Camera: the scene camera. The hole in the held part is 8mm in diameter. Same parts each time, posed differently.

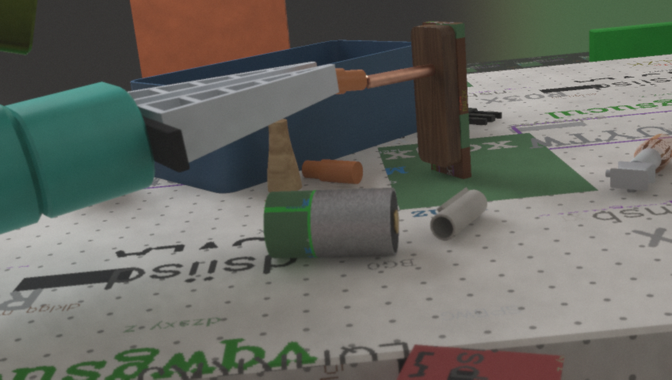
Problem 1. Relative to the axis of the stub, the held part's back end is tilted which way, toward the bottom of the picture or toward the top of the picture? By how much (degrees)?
up, 6°
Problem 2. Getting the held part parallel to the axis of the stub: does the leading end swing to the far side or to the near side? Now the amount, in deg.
far side, 1°
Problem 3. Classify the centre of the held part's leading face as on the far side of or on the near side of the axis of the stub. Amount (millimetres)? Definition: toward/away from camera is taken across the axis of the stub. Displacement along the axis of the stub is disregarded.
near side, 0.2 mm
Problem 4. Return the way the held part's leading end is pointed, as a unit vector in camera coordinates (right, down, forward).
[0.88, -0.12, 0.46]

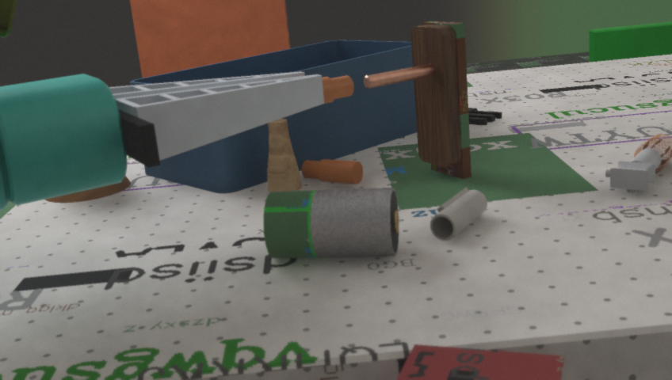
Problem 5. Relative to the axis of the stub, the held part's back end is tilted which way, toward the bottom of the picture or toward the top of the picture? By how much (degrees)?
0°
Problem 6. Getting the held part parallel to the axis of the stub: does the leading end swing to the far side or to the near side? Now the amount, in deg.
0°
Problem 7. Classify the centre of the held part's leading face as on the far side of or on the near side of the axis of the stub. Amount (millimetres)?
0.0 mm
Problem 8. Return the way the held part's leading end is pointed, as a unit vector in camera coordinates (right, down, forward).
[0.86, -0.22, 0.47]

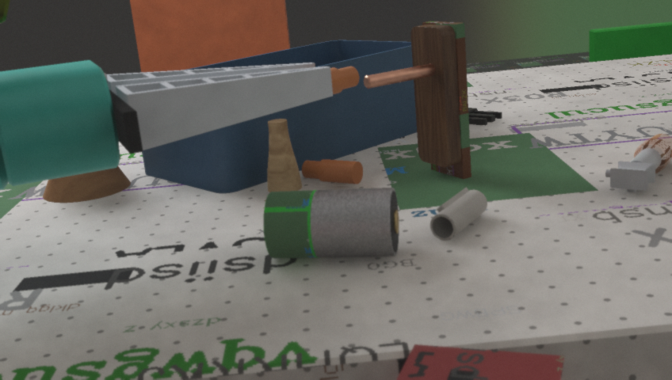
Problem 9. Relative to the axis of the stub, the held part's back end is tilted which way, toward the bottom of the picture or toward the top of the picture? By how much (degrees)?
down, 2°
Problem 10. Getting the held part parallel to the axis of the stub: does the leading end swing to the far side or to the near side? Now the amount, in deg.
near side, 11°
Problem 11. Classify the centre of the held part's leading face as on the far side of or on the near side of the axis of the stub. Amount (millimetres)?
near side, 0.7 mm
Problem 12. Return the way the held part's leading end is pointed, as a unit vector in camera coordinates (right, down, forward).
[0.74, -0.26, 0.62]

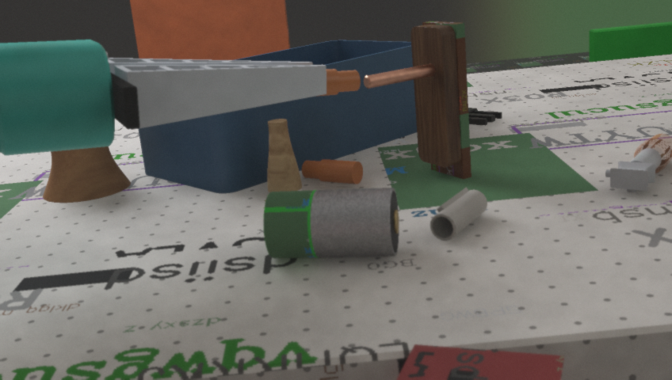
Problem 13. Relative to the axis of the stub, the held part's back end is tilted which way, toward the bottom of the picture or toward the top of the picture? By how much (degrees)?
up, 6°
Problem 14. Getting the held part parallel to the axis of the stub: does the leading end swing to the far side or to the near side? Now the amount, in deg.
far side, 6°
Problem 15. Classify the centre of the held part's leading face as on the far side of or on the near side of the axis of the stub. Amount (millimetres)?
near side, 2.4 mm
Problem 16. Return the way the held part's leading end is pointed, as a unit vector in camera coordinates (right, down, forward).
[0.91, -0.11, 0.39]
